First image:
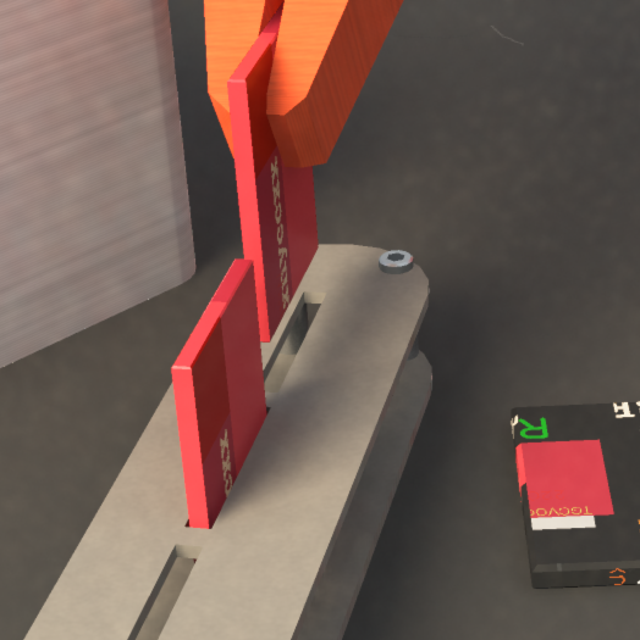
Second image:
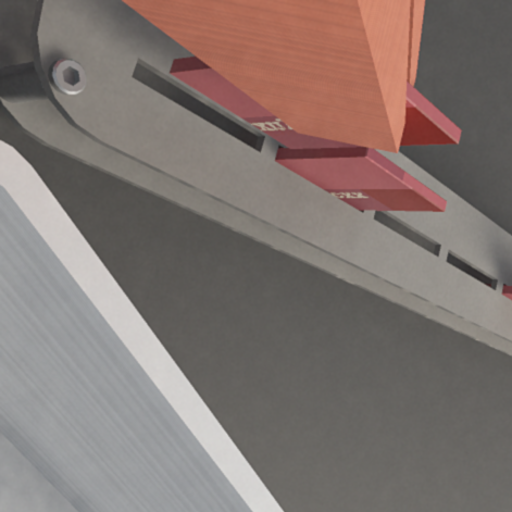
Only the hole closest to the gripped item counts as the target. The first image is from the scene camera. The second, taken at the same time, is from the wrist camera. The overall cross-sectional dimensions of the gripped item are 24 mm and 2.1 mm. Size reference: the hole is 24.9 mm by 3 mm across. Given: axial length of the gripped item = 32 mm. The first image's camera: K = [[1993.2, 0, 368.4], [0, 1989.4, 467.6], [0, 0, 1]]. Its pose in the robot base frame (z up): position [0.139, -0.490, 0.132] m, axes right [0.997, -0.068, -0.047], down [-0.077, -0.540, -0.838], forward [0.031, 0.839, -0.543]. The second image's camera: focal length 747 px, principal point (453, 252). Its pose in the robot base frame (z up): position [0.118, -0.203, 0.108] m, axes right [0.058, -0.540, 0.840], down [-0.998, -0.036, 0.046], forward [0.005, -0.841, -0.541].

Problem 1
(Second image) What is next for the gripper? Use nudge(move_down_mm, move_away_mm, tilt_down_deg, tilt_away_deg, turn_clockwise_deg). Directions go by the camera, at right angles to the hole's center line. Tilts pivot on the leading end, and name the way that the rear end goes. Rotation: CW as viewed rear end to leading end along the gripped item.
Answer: nudge(-0.2, -0.4, 0, 0, 0)
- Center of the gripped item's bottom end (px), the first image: (286, 293)
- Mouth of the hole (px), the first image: (291, 339)
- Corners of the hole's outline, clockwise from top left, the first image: (303, 291), (326, 292), (278, 392), (253, 391)
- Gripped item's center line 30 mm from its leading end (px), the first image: (266, 56)
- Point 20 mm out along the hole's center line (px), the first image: (279, 189)
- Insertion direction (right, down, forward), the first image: [0.05, 0.84, 0.54]
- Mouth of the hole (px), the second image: (204, 109)
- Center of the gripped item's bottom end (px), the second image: (236, 107)
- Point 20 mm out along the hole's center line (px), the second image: (301, 100)
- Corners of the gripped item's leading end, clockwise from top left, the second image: (172, 59), (293, 137), (289, 149), (168, 73)
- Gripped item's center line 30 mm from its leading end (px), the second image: (400, 95)
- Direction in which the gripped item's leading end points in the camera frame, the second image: [-0.84, -0.05, 0.54]
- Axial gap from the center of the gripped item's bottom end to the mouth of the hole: 6.5 mm
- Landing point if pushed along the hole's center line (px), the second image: (206, 110)
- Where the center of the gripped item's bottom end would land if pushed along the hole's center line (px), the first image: (290, 341)
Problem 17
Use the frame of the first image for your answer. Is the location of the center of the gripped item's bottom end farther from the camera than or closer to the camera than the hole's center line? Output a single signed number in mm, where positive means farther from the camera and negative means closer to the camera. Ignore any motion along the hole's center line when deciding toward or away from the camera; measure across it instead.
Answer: -0.4
